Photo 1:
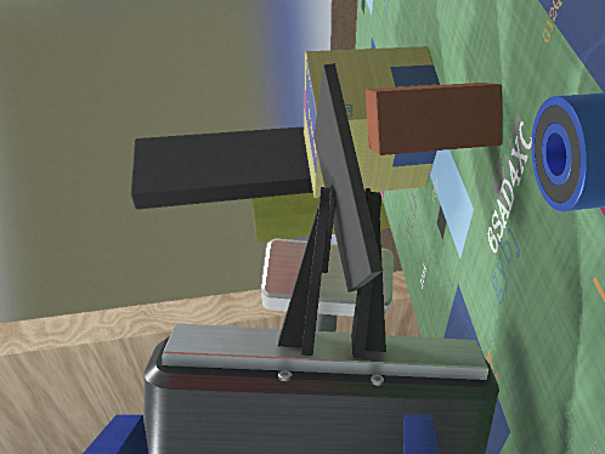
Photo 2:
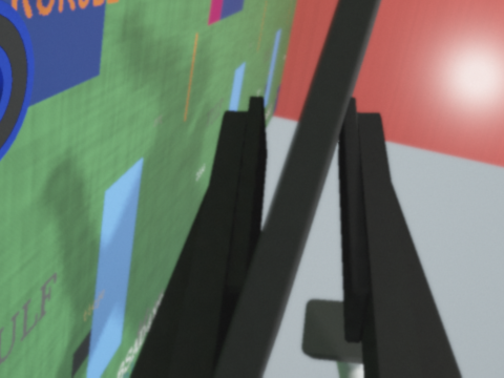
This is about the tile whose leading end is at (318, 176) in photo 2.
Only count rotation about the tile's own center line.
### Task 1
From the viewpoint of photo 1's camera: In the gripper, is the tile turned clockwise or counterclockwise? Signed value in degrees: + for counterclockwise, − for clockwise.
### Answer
17
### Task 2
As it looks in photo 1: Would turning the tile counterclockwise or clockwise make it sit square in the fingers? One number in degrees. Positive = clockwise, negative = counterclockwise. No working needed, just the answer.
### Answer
17
